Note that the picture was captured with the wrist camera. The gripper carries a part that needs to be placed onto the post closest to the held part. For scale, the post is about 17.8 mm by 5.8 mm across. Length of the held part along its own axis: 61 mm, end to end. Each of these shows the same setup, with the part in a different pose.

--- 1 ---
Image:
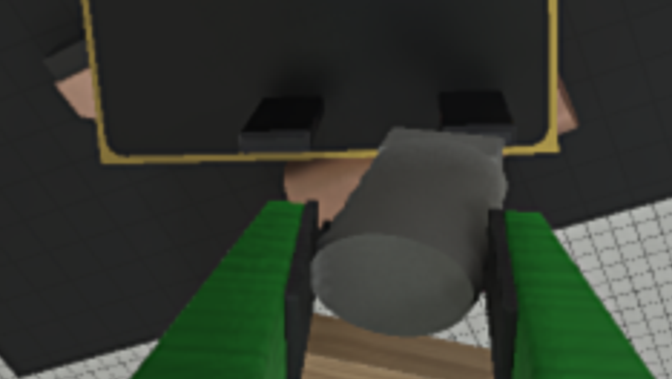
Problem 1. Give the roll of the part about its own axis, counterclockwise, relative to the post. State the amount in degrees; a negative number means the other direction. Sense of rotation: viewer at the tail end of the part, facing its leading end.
-4
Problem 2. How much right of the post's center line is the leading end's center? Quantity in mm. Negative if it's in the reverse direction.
-8.5
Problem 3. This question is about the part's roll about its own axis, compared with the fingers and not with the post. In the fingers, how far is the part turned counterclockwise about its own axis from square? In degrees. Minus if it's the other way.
0
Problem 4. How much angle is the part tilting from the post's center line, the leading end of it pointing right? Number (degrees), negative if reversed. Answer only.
10
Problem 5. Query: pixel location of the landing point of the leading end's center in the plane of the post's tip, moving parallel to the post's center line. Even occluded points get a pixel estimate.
(443, 140)
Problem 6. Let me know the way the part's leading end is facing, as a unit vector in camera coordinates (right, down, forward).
[0.27, -0.24, 0.93]
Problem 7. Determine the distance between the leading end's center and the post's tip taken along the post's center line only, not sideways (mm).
14.6

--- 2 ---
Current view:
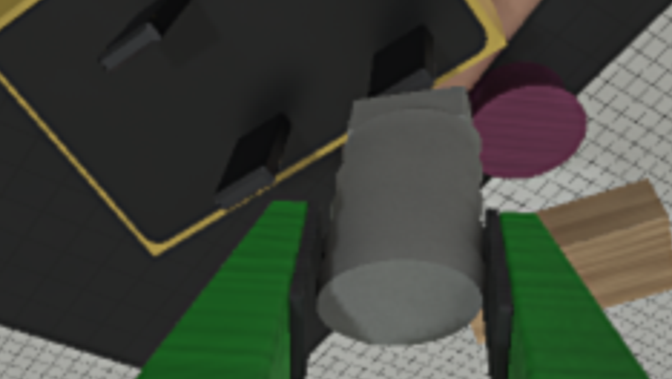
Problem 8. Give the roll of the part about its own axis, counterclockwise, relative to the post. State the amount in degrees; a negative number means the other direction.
-23
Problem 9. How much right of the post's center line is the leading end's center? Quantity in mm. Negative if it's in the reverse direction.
3.3
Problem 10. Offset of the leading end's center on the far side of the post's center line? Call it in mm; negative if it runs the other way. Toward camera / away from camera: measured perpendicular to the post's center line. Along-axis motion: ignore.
-4.7
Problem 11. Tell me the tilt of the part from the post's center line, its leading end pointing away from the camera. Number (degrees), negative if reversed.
-4
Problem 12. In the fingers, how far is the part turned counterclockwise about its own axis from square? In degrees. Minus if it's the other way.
12
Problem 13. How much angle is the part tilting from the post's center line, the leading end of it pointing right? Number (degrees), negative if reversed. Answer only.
2
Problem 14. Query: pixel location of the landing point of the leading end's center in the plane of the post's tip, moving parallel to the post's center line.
(414, 79)
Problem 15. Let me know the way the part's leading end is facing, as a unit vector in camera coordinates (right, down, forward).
[0.13, -0.44, 0.89]
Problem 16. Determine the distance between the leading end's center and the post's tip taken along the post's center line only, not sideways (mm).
22.2

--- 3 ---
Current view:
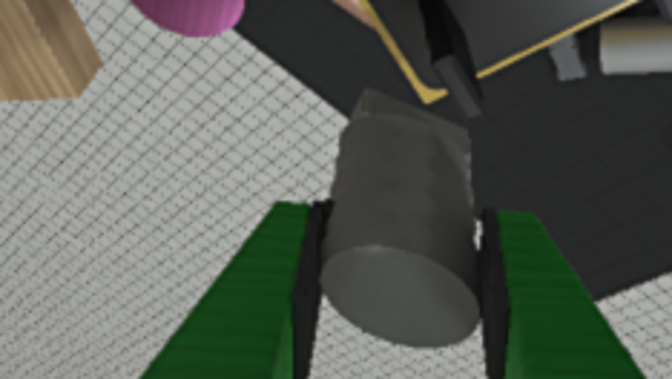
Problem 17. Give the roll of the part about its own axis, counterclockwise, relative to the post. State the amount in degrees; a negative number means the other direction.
37
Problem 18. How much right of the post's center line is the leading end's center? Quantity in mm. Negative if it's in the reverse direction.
-13.6
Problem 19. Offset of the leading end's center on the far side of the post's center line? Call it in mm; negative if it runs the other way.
6.0
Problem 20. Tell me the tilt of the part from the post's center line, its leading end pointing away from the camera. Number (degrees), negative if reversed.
11
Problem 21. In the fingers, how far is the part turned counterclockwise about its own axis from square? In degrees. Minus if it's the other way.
-23
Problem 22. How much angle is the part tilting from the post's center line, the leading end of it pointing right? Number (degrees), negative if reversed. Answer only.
4
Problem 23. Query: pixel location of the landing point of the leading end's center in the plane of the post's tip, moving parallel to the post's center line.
(404, 124)
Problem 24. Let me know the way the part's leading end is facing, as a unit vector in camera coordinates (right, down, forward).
[0.09, -0.37, 0.92]
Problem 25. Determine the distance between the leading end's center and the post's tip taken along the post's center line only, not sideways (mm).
2.8

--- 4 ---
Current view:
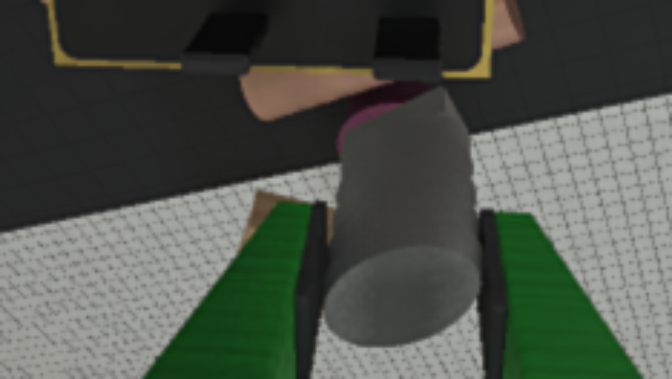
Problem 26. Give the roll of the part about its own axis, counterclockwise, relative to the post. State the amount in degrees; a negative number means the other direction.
29
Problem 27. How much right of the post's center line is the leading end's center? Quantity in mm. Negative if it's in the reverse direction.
0.0
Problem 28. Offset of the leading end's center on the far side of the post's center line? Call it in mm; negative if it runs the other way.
2.7
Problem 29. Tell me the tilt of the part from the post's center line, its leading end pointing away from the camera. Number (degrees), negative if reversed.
0
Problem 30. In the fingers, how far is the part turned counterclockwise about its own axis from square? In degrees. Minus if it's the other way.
29
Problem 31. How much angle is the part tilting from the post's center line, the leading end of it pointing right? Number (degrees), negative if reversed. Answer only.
0
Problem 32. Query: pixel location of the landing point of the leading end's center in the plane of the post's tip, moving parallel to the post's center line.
(406, 82)
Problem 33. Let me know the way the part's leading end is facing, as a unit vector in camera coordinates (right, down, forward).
[0.09, -0.37, 0.92]
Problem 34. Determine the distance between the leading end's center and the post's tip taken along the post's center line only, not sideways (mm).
29.2

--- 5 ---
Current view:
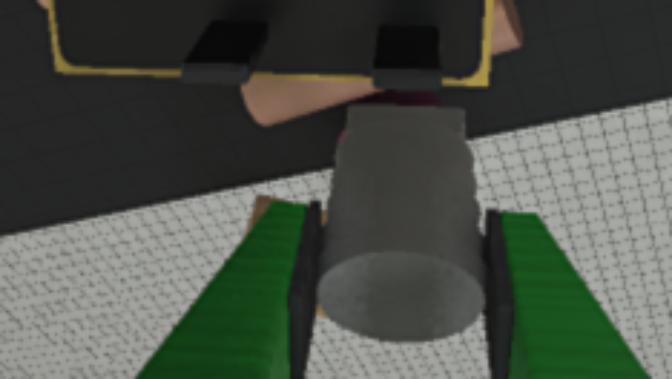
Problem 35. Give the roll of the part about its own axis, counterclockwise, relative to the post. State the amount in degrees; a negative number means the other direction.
0
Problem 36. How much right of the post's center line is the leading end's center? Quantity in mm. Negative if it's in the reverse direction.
0.0
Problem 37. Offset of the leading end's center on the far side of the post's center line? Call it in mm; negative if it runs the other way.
0.0
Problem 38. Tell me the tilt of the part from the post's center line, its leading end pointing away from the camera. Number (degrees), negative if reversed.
0
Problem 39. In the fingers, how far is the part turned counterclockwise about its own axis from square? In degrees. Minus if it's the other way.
0
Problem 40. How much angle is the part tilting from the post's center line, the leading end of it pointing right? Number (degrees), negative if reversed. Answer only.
0
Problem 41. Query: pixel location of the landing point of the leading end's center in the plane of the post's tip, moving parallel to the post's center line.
(406, 81)
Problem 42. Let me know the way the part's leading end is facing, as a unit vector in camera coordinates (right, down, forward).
[0.09, -0.37, 0.92]
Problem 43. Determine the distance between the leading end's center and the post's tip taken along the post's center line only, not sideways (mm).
29.2
